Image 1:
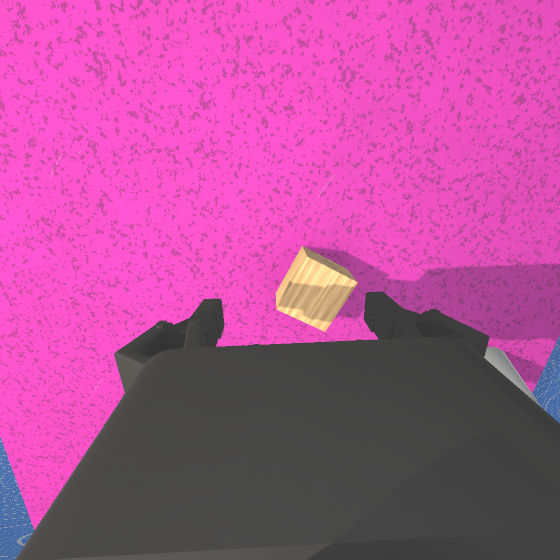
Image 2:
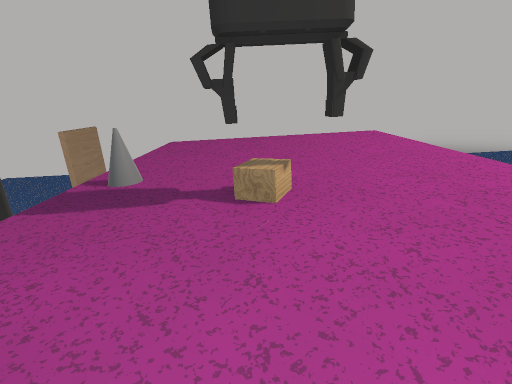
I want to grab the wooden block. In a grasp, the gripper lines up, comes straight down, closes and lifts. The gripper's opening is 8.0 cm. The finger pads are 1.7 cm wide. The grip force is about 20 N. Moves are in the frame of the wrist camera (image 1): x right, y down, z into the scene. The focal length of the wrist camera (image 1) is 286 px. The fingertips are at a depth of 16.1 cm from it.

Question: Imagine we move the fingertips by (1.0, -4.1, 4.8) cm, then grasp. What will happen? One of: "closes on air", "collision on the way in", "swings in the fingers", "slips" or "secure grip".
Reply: slips

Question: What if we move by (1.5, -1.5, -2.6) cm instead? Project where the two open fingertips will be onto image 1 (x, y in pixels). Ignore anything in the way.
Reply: (244, 285) and (412, 278)

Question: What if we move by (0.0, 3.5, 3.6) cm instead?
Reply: (233, 357) and (349, 351)
